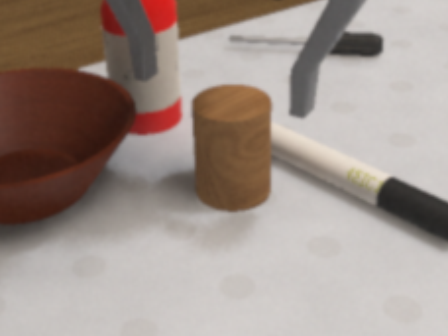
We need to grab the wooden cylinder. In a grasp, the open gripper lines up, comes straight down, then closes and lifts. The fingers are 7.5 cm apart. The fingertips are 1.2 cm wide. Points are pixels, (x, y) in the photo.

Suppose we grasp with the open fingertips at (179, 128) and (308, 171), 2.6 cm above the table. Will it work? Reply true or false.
true
